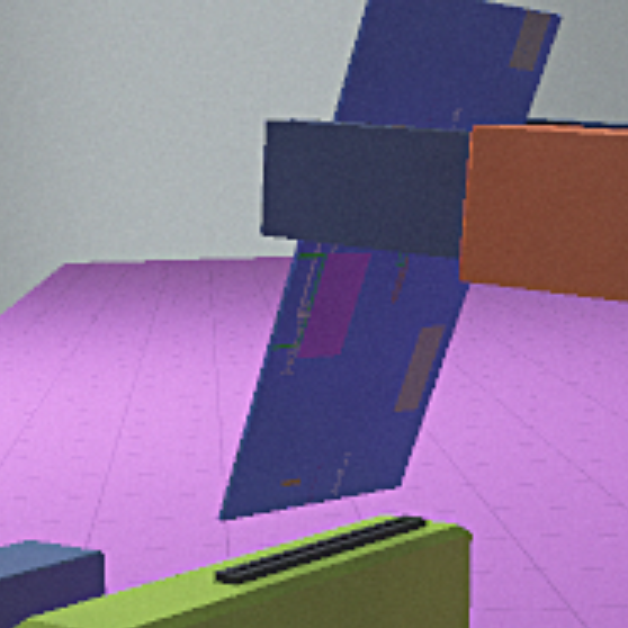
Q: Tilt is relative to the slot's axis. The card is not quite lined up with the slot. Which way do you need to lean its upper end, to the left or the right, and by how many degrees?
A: To the left, 17°

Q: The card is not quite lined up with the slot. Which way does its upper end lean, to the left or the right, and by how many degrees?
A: To the right, 17°

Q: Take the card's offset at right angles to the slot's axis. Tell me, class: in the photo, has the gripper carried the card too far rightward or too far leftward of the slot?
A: It has carried it too far leftward.

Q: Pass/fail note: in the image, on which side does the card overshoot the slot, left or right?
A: Left

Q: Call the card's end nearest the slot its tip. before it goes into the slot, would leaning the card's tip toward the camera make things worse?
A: no

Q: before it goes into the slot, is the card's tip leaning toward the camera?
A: no
